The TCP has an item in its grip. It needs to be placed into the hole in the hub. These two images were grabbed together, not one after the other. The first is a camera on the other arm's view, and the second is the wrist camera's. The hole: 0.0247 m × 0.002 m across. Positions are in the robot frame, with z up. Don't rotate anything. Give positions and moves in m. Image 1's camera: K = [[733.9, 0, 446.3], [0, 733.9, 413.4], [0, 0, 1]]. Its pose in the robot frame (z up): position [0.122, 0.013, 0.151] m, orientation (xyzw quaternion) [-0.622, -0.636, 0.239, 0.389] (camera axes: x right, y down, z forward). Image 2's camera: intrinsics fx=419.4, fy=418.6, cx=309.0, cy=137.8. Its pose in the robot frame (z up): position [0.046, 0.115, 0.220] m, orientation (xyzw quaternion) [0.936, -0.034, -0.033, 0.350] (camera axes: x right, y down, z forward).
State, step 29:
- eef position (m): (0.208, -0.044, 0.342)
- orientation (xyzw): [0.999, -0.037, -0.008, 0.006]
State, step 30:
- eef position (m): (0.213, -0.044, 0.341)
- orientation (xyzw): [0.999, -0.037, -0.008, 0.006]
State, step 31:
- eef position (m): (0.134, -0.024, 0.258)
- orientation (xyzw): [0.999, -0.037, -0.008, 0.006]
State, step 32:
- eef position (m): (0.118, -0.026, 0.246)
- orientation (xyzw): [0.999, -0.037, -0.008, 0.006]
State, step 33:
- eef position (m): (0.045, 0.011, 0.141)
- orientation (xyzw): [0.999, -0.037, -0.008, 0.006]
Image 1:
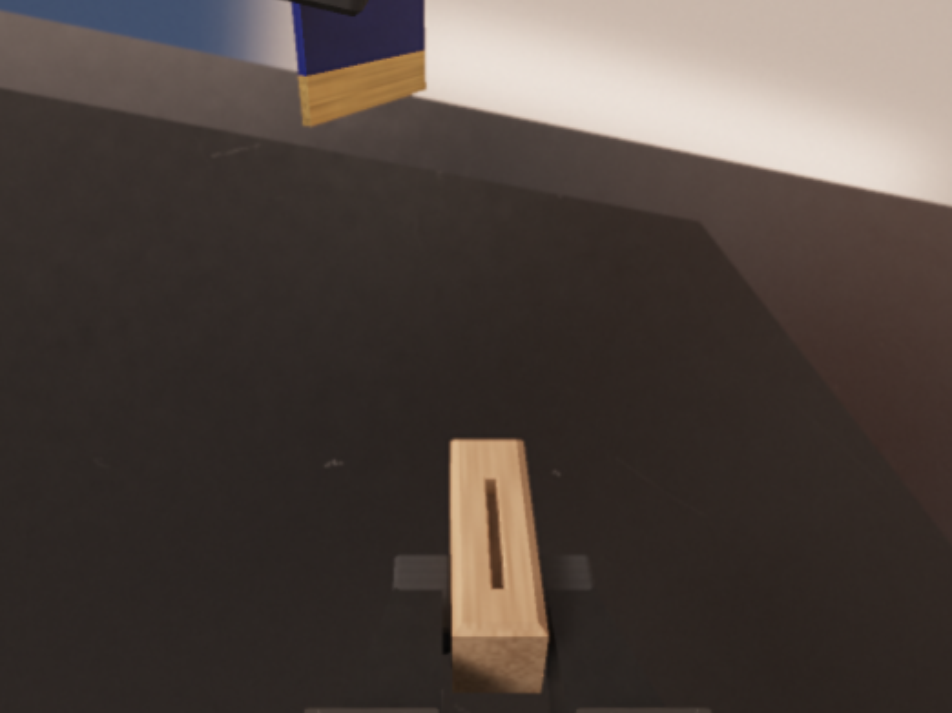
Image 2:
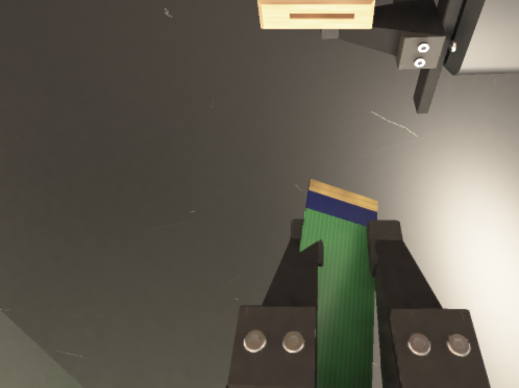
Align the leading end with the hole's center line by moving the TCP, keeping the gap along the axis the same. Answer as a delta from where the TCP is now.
(-0.006, 0.016, 0.003)
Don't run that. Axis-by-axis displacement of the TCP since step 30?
(-0.168, 0.055, -0.200)
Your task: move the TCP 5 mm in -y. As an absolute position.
(0.045, 0.006, 0.141)
